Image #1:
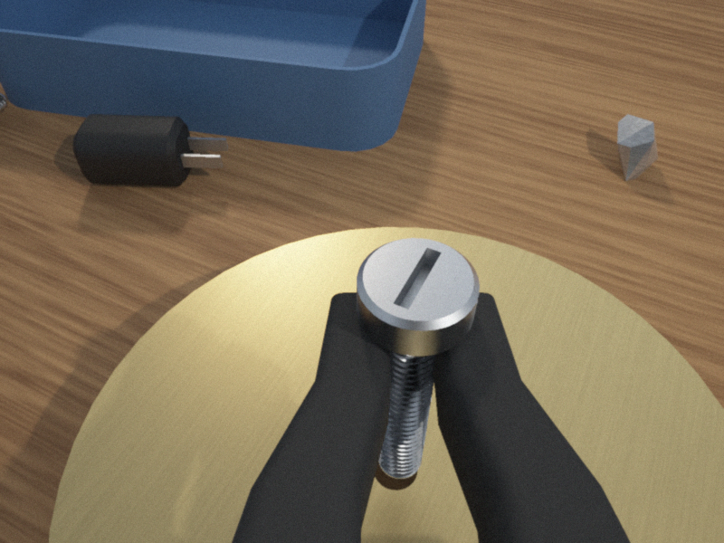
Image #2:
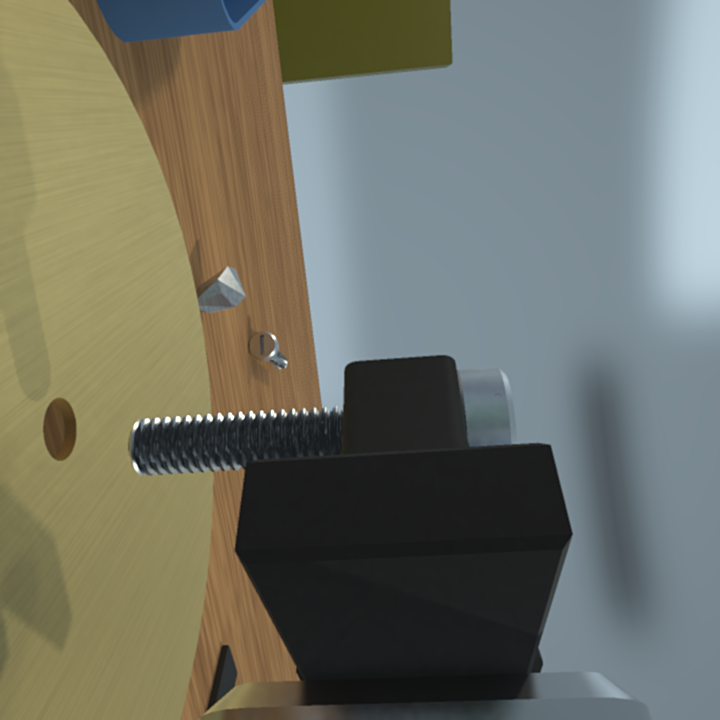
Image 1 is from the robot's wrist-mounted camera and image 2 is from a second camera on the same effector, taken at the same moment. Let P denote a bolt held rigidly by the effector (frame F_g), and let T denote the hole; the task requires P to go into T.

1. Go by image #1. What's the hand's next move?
Move the bolt 1 mm left and 5 mm farther from the camera. Then push it straight in.

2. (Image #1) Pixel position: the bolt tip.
(399, 459)

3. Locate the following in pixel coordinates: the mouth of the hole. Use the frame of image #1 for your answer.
(395, 468)

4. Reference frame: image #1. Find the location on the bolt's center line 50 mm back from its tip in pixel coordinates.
(413, 325)

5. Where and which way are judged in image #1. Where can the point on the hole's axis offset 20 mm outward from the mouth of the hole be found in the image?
(398, 429)

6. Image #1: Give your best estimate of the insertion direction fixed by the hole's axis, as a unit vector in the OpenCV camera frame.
[0.00, 0.67, 0.74]

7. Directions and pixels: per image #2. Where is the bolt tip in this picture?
(139, 447)

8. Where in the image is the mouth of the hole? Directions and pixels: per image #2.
(60, 429)

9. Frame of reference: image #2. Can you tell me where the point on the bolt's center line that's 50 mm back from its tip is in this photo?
(433, 429)

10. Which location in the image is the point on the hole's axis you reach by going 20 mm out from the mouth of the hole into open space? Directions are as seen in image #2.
(170, 422)

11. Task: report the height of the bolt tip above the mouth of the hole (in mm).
15 mm

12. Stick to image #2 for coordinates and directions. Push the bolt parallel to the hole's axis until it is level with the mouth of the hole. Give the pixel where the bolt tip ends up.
(52, 452)

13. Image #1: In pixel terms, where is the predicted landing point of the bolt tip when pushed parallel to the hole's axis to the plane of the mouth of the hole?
(396, 487)

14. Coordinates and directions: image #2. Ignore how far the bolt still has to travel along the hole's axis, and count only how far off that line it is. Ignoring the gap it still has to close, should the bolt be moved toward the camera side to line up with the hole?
No

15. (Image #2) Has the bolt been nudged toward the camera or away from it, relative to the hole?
Toward it
